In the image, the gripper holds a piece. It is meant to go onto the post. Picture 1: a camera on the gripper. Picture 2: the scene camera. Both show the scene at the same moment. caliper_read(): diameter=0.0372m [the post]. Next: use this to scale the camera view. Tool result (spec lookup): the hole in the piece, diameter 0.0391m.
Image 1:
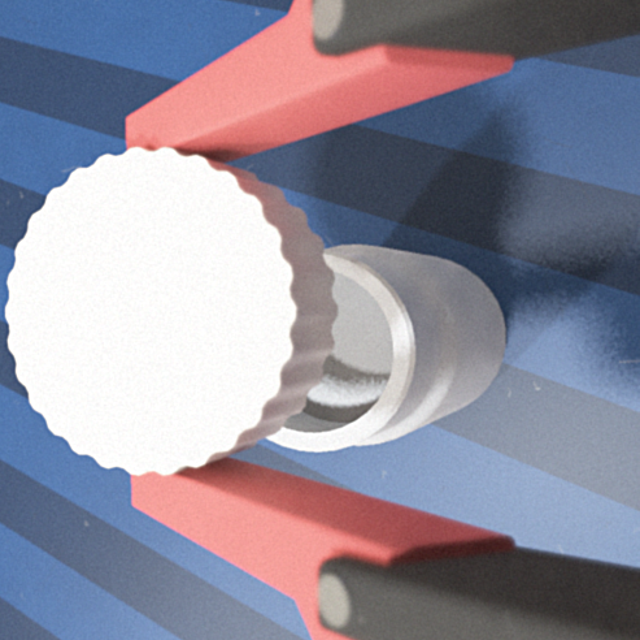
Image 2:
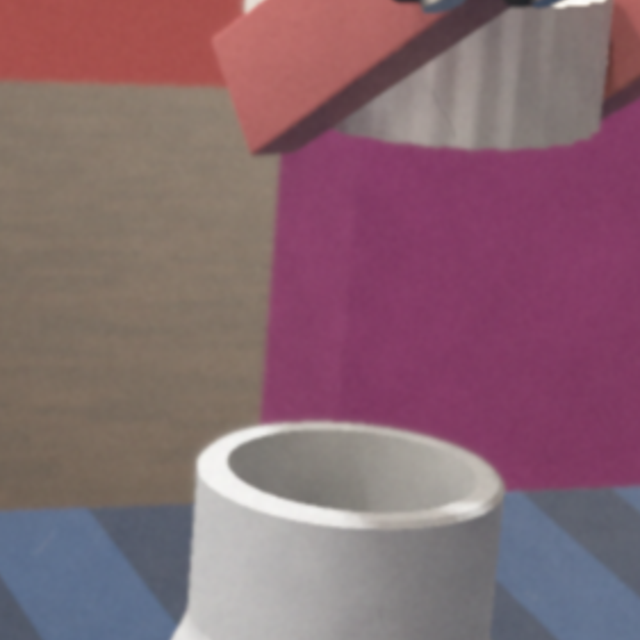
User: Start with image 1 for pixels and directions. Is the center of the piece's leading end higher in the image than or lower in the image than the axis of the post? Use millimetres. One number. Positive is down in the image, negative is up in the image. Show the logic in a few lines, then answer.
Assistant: Leading end at (189, 311), post at (306, 350)
Gap along the axis ≈ 44.1 mm
Pushed straight on, it lands at (295, 309)
Its miss has a component of 42.1 px up in the image
Scale that way ≈ 5.43 px/mm
Offset = 42.1 / 5.43 = 7.8 mm
=> -7.8
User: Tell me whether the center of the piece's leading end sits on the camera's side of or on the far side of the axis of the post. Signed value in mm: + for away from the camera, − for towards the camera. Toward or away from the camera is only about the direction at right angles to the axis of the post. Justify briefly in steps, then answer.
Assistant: Image 1: leading end at (189, 311), post at (306, 350)
Image 2: leading end at (421, 105), post at (353, 469)
Let g be the gap along the axis, d the offset away from image 1's camera, and s the offset downward in image 1
s ≈ -7.8 mm
In image 1 it looks 15.3 mm out along the axis: 0.33 g + 0.94 d + 0.06 s = 15.3
In image 2 it looks 43.9 mm out along the axis: 0.95 g + 0.22 d - 0.23 s = 43.9
Solving: g = 44.0 mm, d = 1.3 mm
=> 1.3
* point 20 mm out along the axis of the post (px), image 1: (265, 355)
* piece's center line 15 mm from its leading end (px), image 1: (139, 312)
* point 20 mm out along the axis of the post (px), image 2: (366, 312)
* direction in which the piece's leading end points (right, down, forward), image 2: [-0.13, 0.93, 0.34]
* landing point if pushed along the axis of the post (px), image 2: (389, 455)
